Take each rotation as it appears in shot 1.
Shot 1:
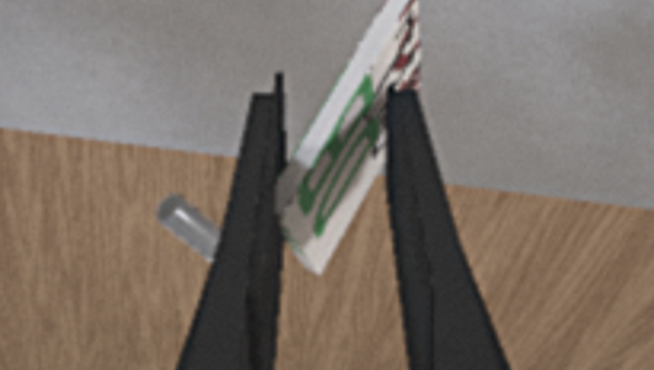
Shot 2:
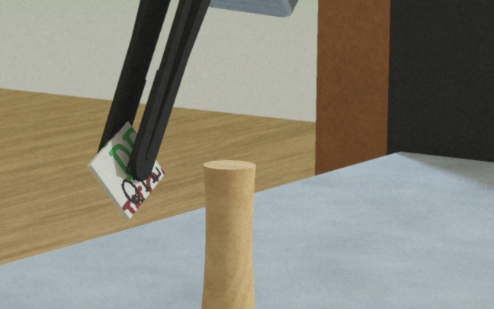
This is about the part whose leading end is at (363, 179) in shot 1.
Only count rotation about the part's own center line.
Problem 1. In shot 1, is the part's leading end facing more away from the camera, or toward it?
Away

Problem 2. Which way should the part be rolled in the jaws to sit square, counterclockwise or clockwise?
Counterclockwise
